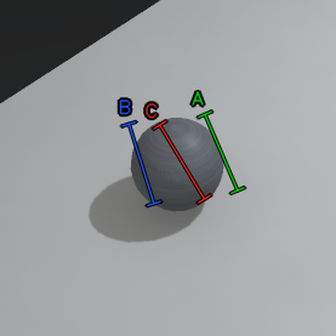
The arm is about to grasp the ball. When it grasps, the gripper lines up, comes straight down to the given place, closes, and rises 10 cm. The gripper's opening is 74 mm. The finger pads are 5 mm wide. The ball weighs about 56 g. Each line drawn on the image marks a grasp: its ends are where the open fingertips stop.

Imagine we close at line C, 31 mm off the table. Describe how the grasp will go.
It's held firmly, and lifts cleanly.
